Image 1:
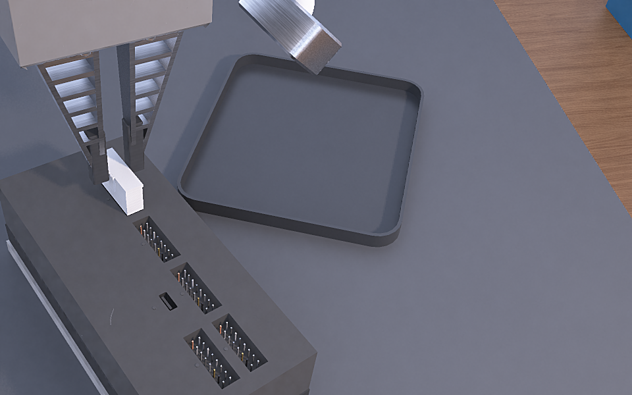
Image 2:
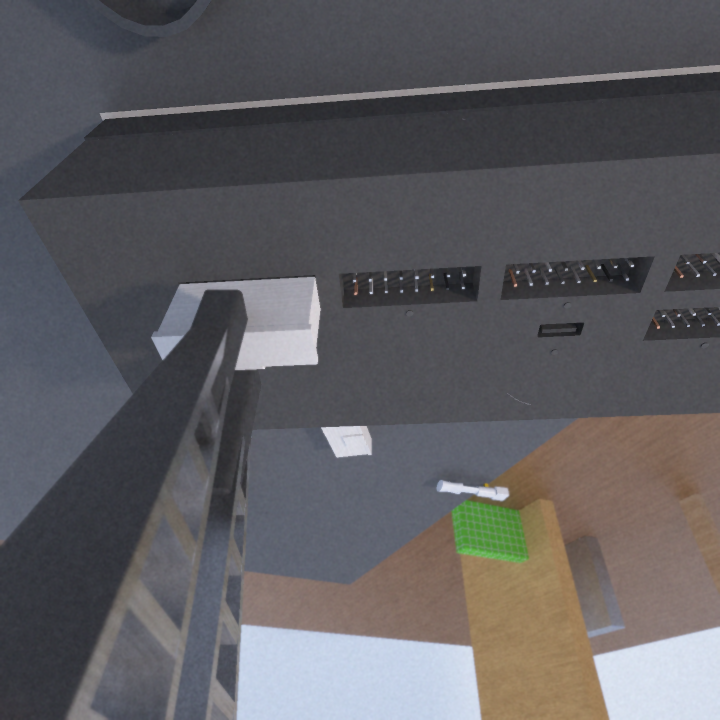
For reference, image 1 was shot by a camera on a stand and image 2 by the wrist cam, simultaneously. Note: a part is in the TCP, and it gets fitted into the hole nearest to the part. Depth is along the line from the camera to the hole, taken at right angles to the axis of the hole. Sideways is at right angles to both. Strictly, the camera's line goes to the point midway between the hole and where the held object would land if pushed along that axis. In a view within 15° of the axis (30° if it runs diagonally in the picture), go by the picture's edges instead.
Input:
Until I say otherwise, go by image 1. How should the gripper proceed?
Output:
It's lined up and straight, so slide it straight in.

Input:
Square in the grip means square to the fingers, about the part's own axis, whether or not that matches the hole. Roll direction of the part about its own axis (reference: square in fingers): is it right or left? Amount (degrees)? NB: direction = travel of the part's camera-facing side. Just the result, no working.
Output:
Right, 4°
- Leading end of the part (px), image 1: (121, 194)
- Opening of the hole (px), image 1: (120, 194)
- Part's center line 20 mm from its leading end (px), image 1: (118, 171)
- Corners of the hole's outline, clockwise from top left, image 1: (98, 180), (114, 173), (143, 209), (127, 216)
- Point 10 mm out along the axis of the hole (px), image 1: (119, 182)
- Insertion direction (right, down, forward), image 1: [-0.13, 0.70, 0.70]
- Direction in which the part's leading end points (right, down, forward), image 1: [-0.12, 0.70, 0.71]
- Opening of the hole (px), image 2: (250, 296)
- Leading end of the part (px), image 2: (251, 296)
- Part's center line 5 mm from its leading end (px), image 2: (248, 307)
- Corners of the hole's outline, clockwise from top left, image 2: (178, 282), (315, 275), (320, 309), (191, 315)
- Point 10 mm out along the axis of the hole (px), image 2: (244, 319)
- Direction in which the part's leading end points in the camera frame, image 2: [0.01, -0.70, 0.71]
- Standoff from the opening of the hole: 0.0002 m
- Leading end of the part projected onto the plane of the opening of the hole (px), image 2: (251, 295)
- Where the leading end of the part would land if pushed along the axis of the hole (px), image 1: (121, 194)
